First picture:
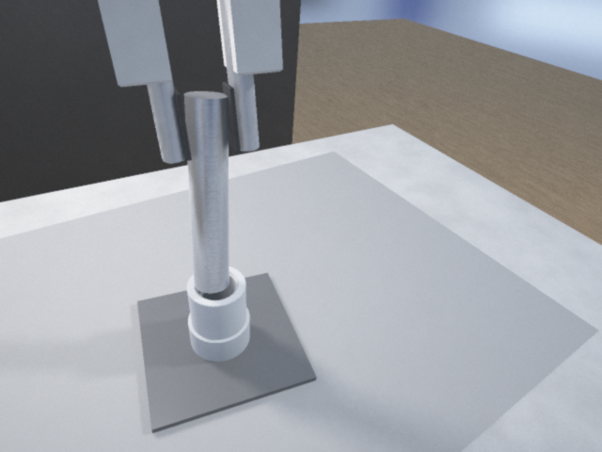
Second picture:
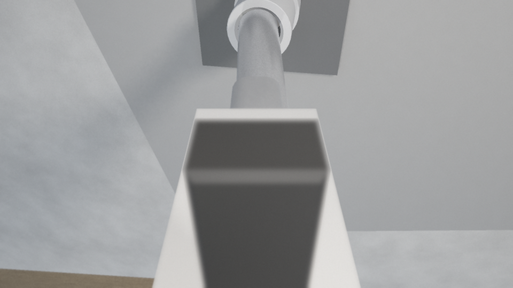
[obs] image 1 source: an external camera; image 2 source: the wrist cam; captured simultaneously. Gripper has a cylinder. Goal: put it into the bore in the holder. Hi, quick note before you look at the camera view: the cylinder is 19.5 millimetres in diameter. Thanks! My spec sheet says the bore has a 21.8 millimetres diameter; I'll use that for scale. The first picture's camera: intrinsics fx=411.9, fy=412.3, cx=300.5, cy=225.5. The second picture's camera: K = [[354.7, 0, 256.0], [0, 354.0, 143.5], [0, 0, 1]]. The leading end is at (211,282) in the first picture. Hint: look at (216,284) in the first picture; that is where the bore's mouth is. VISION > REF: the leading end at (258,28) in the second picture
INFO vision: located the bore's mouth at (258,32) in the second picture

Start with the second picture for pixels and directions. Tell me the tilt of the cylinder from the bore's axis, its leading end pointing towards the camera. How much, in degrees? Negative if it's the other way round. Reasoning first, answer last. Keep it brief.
Leading end at (258,28)
30 mm back along its center line: (259,60)
If it were straight, that would be at (247,55)
The difference has a component of 0.6 px further from the camera
At about 2.08 px/mm, that's 0.6 / 2.08 = 0.3 mm
Its rear end leans asin(0.3 / 30) = 1° that way, so its leading end points nearer to the camera
=> 1
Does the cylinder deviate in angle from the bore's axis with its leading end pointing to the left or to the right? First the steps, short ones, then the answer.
Leading end at (258,28)
30 mm back along its center line: (259,60)
If it were straight, that would be at (247,55)
The difference has a component of 12.7 px to the right
At about 2.32 px/mm, that's 12.7 / 2.32 = 5.5 mm
Its rear end leans asin(5.5 / 30) = 11° that way, so its leading end points to the left
=> left
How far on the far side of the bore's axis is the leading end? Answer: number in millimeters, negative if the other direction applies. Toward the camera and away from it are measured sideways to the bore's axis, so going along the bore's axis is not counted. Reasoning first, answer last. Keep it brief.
The second picture: leading end at (258,28), bore at (258,32)
The first picture: leading end at (211,282), bore at (216,284)
Let g be the gap along the axis, d the offset away from the second picture's camera, and s the offset to the right in the second picture
s ≈ -1.0 mm
In the second picture it looks -1.5 mm out along the axis: 0.41 g + 0.91 d + 0.01 s = -1.5
In the first picture it looks 1.0 mm out along the axis: 0.71 g - 0.12 d + 0.7 s = 1.0
Solving: g = 2.0 mm, d = -2.5 mm
=> -2.5
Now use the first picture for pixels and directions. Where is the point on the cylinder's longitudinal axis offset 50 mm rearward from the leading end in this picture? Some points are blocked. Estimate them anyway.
(209,201)
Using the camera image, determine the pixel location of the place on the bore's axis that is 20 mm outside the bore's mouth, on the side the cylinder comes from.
(214,257)
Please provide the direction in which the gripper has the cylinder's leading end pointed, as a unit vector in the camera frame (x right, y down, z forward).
[-0.07, 0.89, 0.44]
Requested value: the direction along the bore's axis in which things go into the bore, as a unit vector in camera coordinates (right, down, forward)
[-0.07, 0.80, 0.60]
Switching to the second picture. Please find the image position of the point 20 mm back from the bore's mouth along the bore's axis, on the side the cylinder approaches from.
(252,49)
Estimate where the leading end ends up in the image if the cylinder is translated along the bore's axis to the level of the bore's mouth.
(258,26)
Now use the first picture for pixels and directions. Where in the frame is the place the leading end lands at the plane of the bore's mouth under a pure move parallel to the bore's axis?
(212,285)
